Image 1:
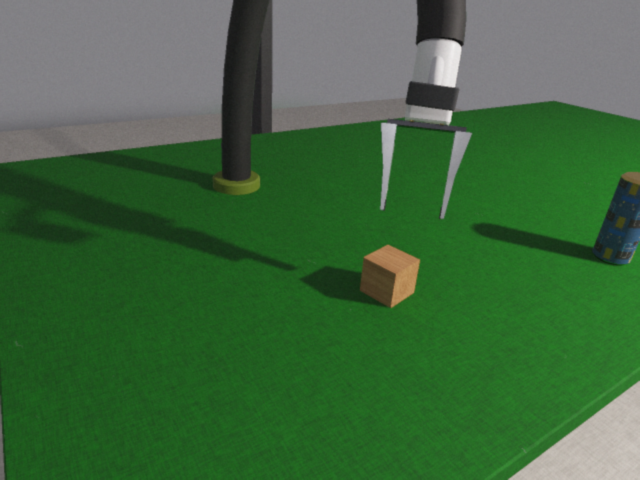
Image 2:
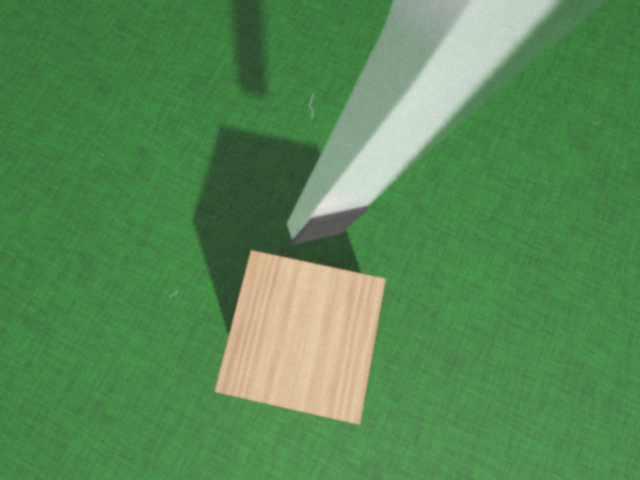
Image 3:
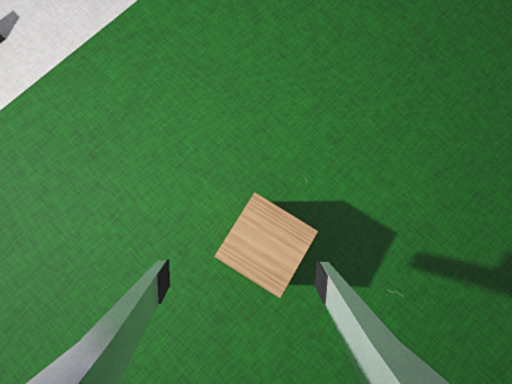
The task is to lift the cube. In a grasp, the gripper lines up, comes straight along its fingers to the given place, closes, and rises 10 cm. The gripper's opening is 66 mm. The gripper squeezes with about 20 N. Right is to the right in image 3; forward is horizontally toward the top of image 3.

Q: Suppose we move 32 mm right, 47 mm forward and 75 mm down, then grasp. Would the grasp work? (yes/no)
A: no

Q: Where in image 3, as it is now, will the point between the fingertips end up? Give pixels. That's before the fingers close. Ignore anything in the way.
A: [287, 194]

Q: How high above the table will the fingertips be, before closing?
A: 34 mm
